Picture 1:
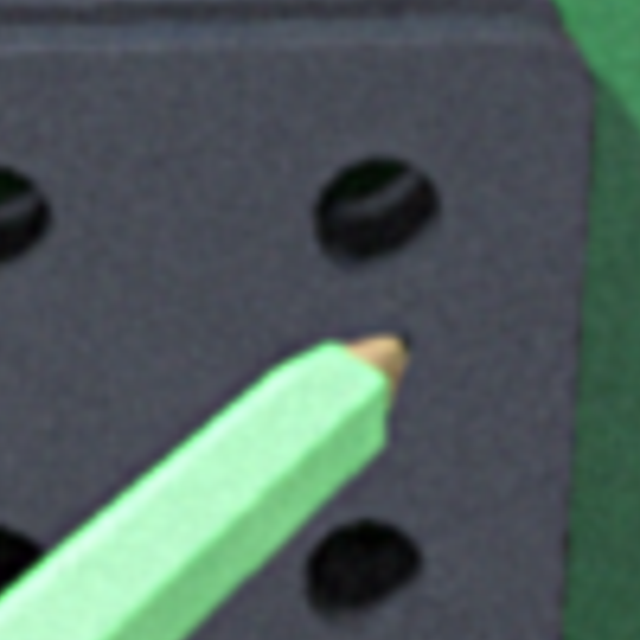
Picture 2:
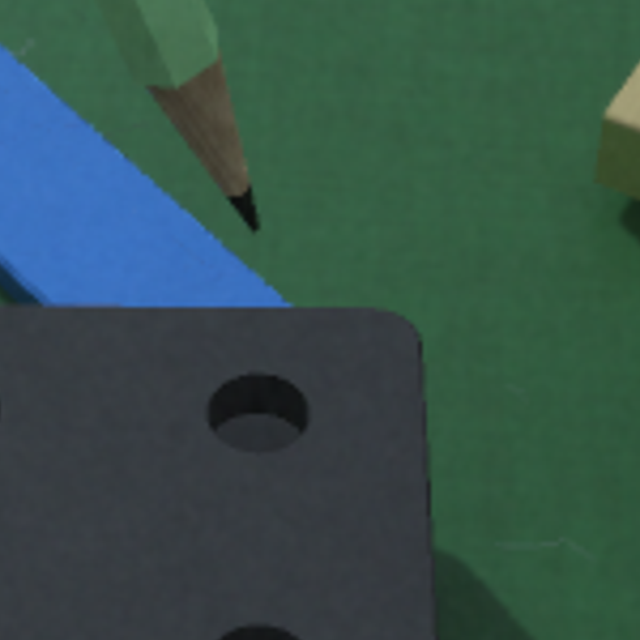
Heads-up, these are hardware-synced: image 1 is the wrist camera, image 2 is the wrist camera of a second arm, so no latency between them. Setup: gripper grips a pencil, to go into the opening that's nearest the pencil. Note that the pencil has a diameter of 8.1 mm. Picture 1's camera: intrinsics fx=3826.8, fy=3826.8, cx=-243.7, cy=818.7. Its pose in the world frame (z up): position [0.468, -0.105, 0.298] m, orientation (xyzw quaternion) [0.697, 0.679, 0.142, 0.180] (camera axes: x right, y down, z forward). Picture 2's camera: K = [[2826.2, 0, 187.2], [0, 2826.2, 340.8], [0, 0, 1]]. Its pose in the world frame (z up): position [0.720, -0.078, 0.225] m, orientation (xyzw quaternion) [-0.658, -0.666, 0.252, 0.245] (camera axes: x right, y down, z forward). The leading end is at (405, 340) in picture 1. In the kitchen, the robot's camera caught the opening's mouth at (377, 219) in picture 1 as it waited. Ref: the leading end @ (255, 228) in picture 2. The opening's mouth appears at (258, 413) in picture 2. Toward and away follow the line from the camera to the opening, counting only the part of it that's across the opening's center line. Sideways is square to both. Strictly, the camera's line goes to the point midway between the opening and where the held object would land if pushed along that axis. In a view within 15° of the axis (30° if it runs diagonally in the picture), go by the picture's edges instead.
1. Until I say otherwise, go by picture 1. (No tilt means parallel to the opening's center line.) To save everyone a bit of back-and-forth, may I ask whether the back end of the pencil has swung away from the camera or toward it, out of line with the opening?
Toward

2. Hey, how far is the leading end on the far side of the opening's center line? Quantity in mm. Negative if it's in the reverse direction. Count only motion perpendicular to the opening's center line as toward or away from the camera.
0

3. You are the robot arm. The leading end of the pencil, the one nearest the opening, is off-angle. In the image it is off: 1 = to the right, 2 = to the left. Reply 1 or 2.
1

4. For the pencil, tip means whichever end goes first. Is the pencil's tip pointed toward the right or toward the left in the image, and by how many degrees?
Toward the right, 17°
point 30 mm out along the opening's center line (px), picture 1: (422, 356)
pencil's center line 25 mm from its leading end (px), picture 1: (306, 429)
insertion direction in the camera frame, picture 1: [0.05, -0.44, 0.89]
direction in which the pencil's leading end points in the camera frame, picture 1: [0.39, -0.33, 0.86]
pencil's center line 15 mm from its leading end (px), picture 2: (194, 95)
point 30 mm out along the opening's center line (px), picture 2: (263, 183)
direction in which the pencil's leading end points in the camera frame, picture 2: [0.35, 0.69, 0.63]
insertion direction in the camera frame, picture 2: [0.00, 0.66, 0.75]
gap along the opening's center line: 25 mm
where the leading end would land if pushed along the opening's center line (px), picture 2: (251, 417)
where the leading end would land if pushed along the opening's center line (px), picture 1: (369, 226)

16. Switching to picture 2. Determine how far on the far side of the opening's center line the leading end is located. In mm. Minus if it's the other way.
-1
